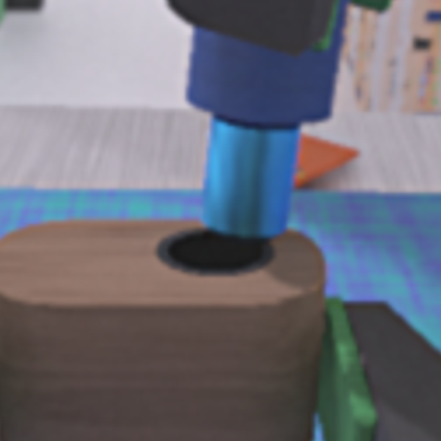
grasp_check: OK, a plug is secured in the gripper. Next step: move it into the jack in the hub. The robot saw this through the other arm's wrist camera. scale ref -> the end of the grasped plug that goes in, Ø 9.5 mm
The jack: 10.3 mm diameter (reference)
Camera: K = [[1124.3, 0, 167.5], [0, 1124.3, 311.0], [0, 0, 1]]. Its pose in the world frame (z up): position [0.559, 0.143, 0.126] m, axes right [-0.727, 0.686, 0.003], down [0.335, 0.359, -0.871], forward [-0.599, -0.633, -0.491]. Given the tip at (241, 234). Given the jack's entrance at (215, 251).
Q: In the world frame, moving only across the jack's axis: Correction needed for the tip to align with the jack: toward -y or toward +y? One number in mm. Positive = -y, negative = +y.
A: -0.2

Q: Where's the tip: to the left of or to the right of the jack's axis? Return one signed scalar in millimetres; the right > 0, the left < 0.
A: 2.7

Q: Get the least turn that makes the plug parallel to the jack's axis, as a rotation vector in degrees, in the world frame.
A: [0, 7, 0]

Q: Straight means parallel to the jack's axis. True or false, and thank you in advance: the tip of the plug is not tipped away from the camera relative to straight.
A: True

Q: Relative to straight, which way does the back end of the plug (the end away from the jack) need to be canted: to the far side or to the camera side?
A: Camera side

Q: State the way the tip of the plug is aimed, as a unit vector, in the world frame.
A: [0.15, 0.02, -0.99]

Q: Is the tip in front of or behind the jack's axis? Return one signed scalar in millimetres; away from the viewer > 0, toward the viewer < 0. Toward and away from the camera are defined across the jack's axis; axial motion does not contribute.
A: 3.3

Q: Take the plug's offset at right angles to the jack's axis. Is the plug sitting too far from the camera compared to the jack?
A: Yes

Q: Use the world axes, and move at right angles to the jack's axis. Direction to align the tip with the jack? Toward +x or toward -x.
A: +x

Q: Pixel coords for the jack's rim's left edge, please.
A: (167, 249)

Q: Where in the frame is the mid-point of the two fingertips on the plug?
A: (293, 13)

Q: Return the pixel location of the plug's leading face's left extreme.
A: (211, 230)

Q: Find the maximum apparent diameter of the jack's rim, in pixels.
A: 97 px

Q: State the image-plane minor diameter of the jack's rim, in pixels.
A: 40 px

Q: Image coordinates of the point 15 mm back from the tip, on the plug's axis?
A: (259, 96)

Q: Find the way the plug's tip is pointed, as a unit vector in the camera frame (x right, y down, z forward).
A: [-0.10, 0.92, 0.39]

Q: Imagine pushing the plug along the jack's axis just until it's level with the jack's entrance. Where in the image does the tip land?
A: (241, 239)

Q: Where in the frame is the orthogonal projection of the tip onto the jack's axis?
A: (215, 246)
